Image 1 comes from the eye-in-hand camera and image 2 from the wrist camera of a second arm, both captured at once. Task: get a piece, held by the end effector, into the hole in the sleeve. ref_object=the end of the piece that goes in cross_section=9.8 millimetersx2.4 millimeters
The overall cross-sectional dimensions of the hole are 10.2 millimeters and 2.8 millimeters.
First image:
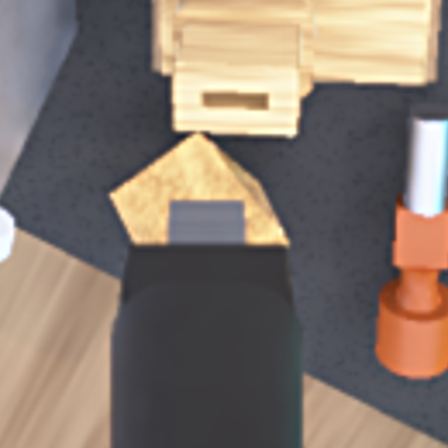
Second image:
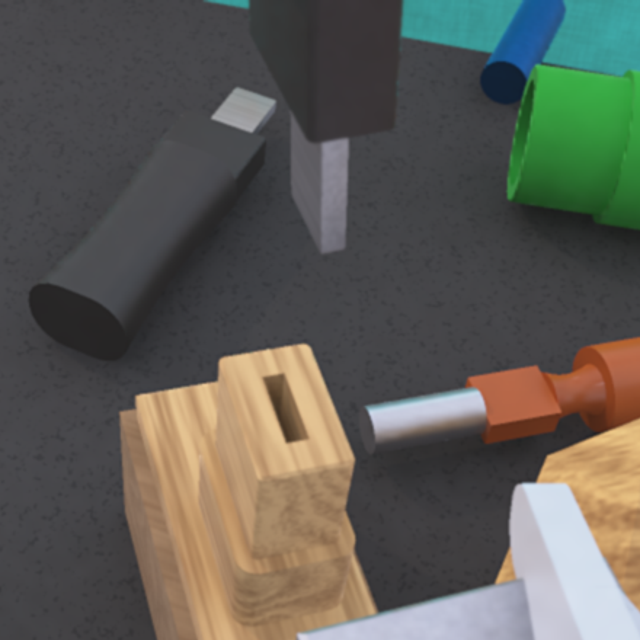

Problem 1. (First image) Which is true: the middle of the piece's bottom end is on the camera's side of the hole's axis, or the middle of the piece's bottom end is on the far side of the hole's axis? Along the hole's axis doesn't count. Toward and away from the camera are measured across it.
Far side
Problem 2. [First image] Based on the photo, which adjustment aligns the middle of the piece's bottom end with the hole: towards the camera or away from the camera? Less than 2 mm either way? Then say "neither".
neither
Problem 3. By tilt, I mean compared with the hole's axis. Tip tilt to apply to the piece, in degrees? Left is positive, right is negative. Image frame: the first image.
-5.0°
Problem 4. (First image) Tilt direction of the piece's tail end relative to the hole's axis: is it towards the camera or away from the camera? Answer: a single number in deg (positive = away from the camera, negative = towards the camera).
-4.3
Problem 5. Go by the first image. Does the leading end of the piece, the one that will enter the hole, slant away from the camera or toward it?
away
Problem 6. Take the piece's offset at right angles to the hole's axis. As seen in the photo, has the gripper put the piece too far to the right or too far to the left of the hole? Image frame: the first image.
It has put it too far to the left.
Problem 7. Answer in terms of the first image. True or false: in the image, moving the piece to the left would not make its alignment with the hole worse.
False
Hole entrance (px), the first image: (234, 100)
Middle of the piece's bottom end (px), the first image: (206, 208)
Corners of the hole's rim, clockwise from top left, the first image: (201, 90), (268, 93), (268, 110), (201, 107)
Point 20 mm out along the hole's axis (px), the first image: (223, 167)
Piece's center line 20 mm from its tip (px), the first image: (206, 292)
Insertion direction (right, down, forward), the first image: [0.10, -0.36, 0.93]
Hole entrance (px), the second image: (285, 407)
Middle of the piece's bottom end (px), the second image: (317, 222)
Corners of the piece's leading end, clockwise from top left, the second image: (292, 196), (314, 192), (343, 249), (320, 254)
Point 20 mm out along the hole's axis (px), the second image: (299, 285)
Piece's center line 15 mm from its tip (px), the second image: (318, 84)
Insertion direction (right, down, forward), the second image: [-0.06, 0.61, 0.79]
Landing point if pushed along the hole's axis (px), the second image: (293, 415)
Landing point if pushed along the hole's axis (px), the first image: (226, 103)
